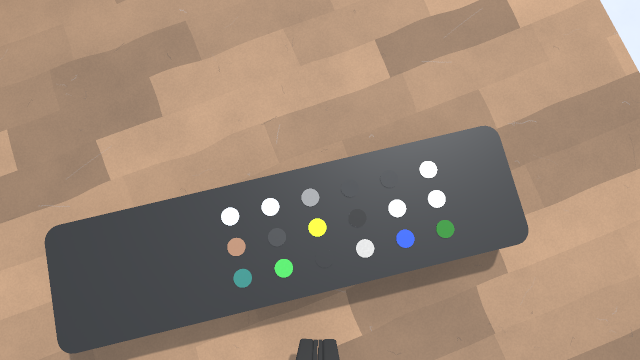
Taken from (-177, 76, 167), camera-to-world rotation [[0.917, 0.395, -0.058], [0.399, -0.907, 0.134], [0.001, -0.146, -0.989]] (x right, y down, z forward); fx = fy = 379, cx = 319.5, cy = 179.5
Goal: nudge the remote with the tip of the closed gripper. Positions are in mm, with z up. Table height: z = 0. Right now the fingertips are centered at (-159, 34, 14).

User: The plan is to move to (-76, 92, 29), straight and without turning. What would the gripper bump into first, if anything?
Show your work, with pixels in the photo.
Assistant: Path of the gripper's tip: (317, 356) to (600, 308)
Height above the table: 14 mm to 29 mm
Nothing is in the way.
Answer: Nothing

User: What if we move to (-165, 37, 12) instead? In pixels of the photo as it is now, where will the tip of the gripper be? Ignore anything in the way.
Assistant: (308, 340)

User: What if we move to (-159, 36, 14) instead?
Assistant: (319, 351)

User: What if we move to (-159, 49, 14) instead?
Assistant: (333, 318)

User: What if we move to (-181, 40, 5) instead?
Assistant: (276, 312)
